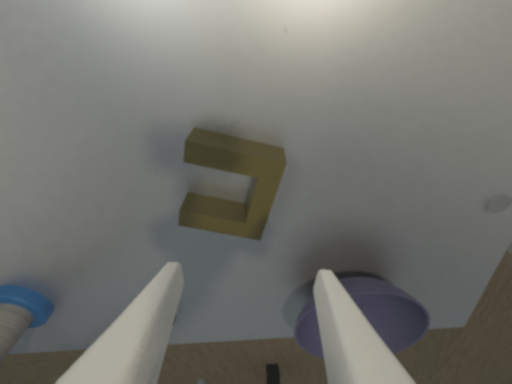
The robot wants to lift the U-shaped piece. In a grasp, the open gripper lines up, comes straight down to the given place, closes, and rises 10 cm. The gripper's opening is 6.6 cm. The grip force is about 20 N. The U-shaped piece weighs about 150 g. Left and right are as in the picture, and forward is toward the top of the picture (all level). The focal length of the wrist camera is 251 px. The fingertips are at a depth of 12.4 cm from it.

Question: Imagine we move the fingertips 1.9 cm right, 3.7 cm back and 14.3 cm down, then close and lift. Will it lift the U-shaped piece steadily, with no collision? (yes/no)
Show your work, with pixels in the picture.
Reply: Open fingertips: (242, 183) and (304, 187)
Their height above the table: 0.8 cm
Way in: clear.
The fingers overlap it by 2.5 cm from their tips.
Width at the pads: 2.2 cm
Once gripped, the pads press on it head-on.
Weight: about 150 g
Center of mass: (237, 189), 2.6 cm horizontally from the middle of where it's gripped
The pads can hold that.
Answer: yes

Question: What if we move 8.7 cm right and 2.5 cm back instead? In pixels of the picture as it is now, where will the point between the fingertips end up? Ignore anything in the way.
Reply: (409, 308)

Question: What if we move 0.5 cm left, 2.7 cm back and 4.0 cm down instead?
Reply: (245, 253)

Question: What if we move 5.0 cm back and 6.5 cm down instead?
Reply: (253, 249)

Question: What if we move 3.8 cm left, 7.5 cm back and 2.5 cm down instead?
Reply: (200, 312)
